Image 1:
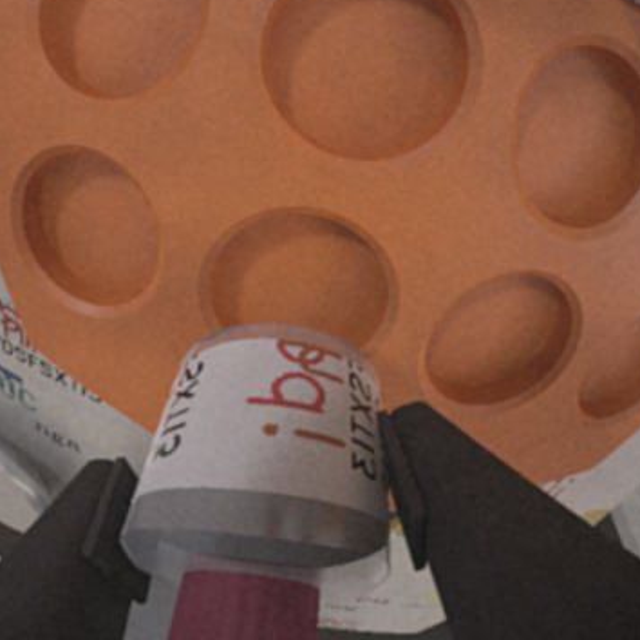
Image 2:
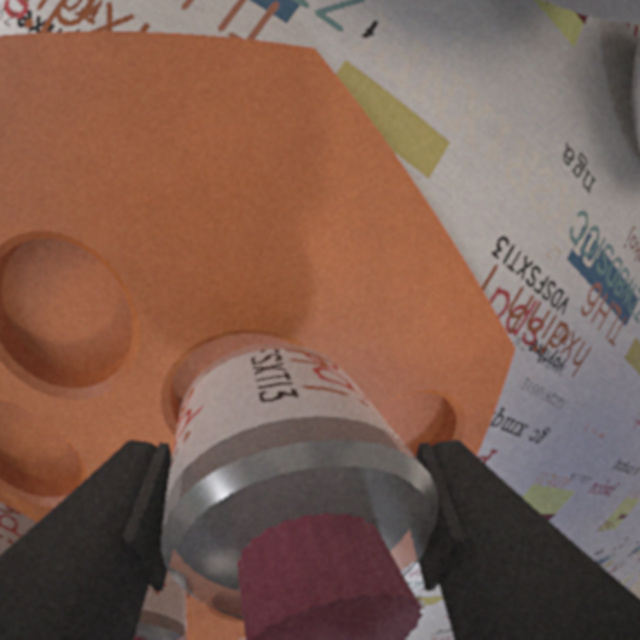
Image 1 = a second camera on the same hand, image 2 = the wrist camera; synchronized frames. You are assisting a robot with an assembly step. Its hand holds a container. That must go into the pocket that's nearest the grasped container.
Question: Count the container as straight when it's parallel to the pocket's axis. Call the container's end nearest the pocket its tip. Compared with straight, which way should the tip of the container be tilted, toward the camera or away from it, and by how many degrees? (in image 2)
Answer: Toward the camera, 8°

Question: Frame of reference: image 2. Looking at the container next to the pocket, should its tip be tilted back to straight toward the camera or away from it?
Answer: Its tip should be tilted back toward the camera.
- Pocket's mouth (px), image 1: (296, 304)
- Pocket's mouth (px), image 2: (248, 406)
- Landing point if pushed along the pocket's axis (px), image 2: (261, 380)

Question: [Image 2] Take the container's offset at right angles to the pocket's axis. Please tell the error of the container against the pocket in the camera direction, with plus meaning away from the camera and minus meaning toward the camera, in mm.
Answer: -7 mm

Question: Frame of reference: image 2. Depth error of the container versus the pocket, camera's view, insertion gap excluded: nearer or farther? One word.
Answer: nearer
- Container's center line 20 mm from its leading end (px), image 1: (265, 488)
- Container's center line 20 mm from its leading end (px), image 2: (289, 486)
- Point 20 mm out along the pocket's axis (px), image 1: (285, 370)
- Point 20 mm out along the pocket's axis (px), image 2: (257, 465)
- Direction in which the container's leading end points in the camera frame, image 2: [-0.18, -0.04, 0.98]
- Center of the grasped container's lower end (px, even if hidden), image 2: (271, 422)
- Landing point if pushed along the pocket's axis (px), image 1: (288, 335)
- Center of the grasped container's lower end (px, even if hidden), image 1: (278, 386)

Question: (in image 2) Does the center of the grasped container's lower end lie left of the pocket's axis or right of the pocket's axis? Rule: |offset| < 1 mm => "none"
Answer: Right

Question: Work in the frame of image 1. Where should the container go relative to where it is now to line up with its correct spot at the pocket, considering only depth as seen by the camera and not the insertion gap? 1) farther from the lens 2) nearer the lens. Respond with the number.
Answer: 2

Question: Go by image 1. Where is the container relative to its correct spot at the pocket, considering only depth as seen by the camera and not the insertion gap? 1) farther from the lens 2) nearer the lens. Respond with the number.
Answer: 1
